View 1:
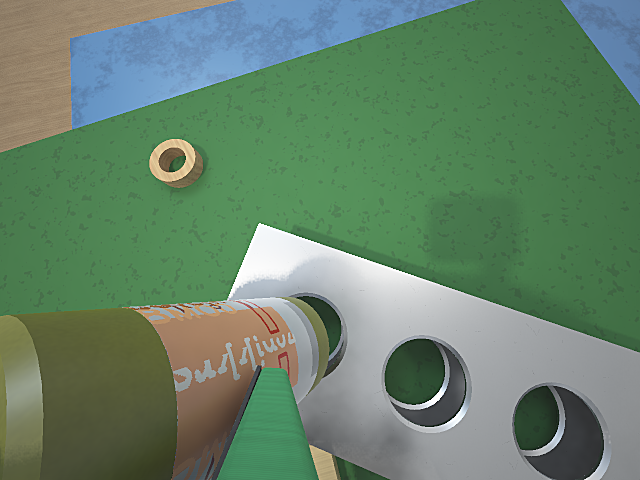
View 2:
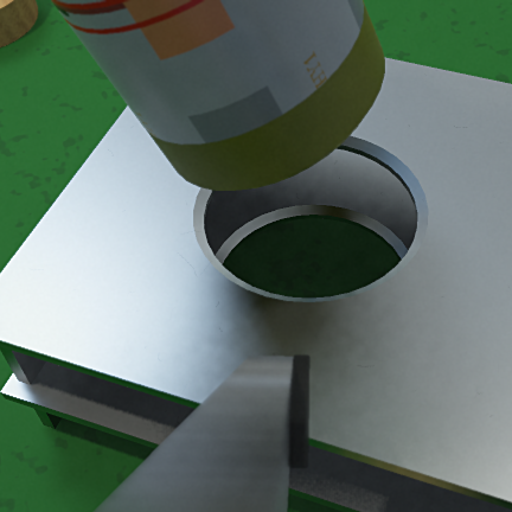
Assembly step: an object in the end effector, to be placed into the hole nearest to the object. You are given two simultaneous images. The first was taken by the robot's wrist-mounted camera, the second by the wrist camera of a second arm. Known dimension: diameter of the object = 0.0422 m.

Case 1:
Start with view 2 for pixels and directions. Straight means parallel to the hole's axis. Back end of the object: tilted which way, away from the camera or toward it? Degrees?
Away from the camera, 2°
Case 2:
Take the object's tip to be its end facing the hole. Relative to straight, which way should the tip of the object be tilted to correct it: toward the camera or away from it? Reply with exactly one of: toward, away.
away
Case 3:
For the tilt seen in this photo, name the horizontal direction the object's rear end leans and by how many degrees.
Left, 22°
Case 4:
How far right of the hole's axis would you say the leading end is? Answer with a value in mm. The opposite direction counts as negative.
-5.4
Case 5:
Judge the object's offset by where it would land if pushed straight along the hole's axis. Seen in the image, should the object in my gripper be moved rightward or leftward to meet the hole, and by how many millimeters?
Rightward, 5.4 mm
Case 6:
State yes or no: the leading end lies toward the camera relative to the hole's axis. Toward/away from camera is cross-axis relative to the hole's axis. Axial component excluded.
no
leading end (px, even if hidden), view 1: x=288, y=343
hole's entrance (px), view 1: x=305, y=335
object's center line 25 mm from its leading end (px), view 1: x=252, y=358
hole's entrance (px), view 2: x=310, y=209
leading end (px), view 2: x=277, y=109
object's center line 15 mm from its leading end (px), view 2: x=238, y=41
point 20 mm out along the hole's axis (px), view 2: x=308, y=131
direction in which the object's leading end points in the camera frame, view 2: [0.39, 0.54, 0.75]
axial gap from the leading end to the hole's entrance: 23.7 mm
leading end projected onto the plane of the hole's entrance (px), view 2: x=283, y=204
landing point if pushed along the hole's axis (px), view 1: x=295, y=333
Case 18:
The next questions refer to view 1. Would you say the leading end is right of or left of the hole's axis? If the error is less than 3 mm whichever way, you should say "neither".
left
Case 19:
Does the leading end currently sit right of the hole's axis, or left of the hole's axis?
left
